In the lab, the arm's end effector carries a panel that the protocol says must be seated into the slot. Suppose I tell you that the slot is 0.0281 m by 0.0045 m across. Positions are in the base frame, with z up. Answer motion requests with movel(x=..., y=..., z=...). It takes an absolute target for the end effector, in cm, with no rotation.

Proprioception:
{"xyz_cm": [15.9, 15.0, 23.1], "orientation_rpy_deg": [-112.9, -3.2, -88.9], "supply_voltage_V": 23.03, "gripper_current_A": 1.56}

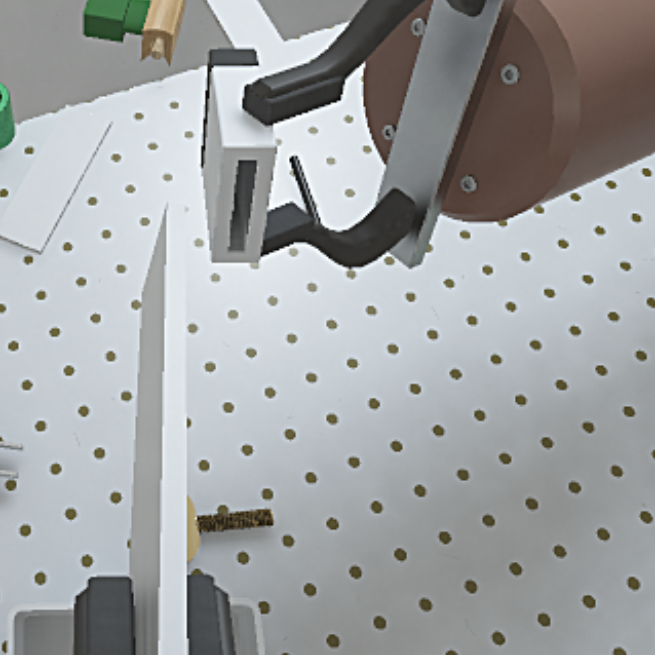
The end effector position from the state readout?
[15.9, 15.0, 23.1]
